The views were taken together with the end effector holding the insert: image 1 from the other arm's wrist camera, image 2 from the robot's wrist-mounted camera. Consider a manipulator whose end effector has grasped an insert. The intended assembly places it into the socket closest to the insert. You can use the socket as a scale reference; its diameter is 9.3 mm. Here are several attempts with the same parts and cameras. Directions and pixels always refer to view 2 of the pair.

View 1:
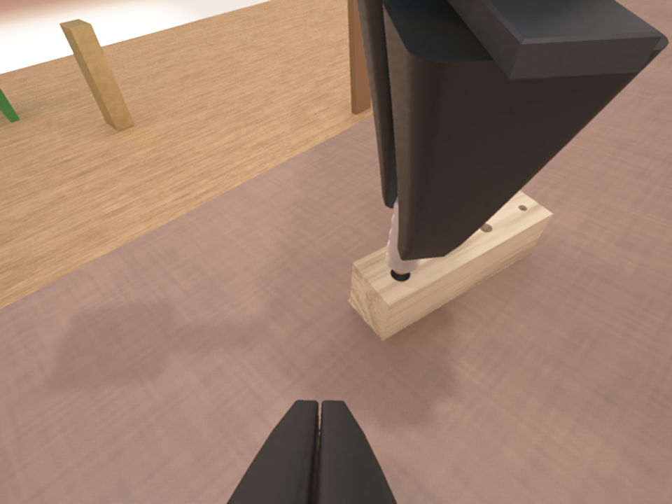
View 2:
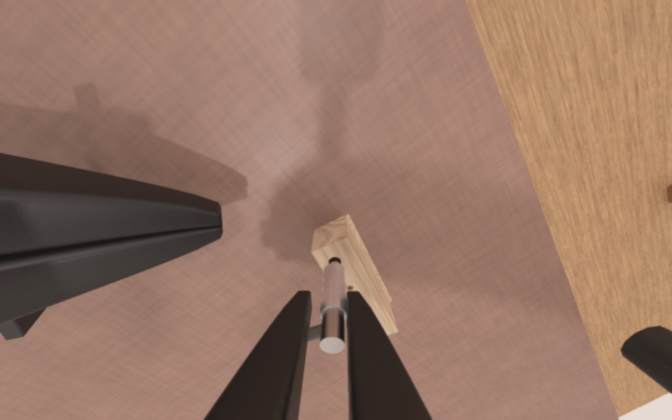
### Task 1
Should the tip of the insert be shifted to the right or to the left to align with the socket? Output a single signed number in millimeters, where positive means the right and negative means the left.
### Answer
0

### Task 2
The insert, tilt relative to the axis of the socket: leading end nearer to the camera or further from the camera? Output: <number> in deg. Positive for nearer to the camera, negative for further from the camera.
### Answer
-0.1

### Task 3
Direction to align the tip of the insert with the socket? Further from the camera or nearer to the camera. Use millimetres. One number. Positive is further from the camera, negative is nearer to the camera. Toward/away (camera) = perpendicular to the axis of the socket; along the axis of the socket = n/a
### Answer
0
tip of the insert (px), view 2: [335, 265]

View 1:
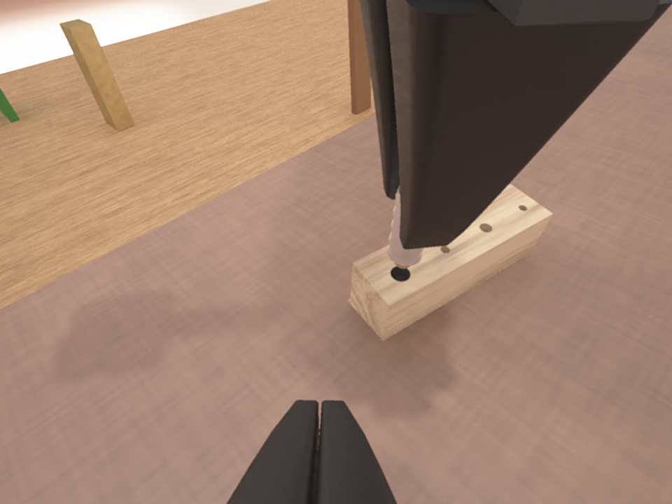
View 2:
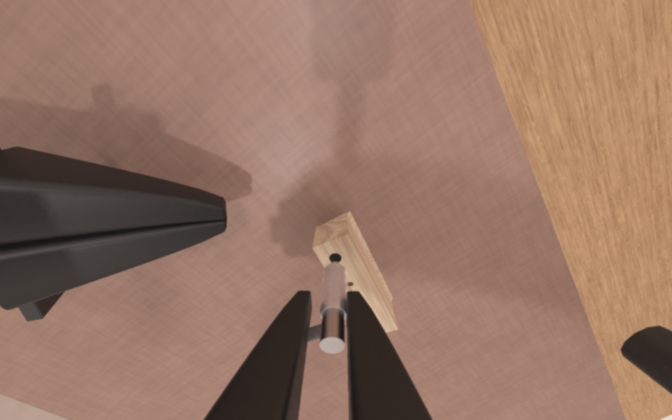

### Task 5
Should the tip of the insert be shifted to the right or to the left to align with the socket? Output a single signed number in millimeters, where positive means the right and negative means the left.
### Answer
0

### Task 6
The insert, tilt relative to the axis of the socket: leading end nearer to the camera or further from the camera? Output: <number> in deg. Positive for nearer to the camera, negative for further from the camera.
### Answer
0.0

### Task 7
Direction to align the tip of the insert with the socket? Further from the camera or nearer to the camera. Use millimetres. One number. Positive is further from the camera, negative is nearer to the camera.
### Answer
0
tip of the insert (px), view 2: [335, 265]
